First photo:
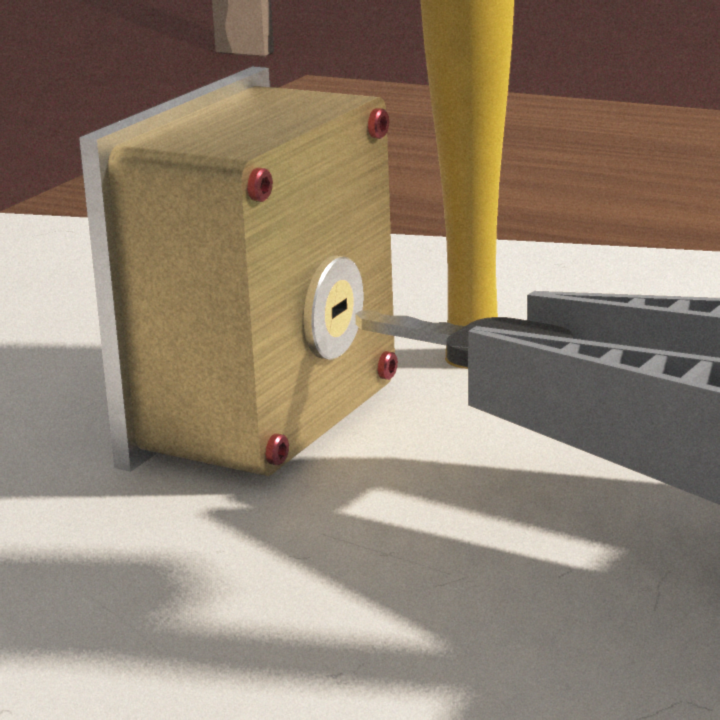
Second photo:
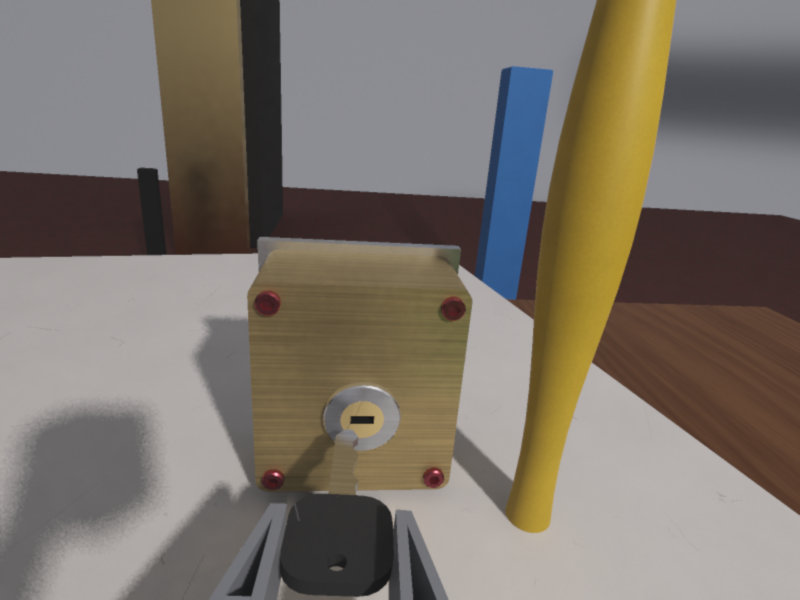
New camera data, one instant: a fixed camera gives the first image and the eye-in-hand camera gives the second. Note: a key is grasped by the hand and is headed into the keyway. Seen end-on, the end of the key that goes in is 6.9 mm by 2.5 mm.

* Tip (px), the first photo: (357, 317)
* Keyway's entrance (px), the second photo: (362, 419)
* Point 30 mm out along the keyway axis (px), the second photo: (364, 493)
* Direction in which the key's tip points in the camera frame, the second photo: [-0.05, -0.36, 0.93]

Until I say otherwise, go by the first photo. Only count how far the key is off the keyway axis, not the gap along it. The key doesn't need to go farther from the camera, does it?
Yes, it does.

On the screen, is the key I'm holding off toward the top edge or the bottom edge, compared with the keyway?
bottom

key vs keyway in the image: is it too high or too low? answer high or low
low
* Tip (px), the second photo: (348, 433)

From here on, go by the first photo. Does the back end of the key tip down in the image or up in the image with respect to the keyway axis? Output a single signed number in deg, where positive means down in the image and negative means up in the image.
1
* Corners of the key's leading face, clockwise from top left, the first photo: (355, 313), (360, 310), (360, 321), (355, 324)
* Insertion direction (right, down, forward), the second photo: [-0.10, -0.36, 0.93]
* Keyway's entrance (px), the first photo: (339, 308)
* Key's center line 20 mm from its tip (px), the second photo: (344, 483)
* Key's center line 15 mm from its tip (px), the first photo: (417, 328)

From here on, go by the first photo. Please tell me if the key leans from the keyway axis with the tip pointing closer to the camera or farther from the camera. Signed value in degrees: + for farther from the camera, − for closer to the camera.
3

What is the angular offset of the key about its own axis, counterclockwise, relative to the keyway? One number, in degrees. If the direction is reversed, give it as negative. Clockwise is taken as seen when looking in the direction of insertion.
-3
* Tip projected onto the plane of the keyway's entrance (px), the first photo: (330, 313)
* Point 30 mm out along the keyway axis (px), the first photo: (461, 327)
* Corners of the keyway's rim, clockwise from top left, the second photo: (350, 415), (374, 416), (373, 423), (350, 423)
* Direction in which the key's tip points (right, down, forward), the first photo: [-0.85, -0.17, 0.50]
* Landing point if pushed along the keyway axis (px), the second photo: (348, 418)
